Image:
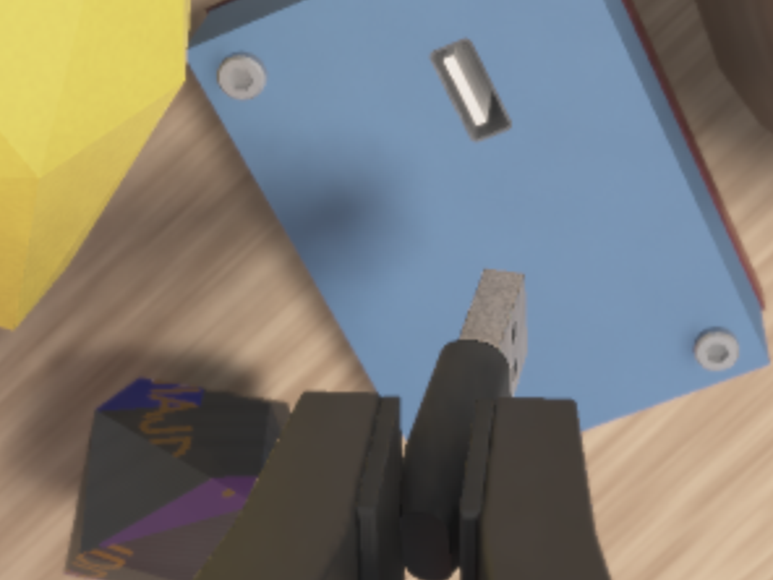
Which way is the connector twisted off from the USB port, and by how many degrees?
Clockwise, 25°
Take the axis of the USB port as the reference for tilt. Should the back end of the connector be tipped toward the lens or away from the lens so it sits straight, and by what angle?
Toward the lens, 15°
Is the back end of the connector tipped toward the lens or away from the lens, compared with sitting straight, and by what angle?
Away from the lens, 15°
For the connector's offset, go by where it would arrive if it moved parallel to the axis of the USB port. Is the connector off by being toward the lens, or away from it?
Away from the lens, 11.4 mm.
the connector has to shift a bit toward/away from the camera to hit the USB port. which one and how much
toward, 11.4 mm
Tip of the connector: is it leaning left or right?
Right.
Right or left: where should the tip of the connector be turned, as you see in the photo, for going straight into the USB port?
left
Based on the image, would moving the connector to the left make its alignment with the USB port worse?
No
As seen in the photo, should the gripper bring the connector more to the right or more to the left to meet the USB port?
It should bring it more to the left.
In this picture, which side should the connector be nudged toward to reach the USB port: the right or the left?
It should be nudged toward the left.
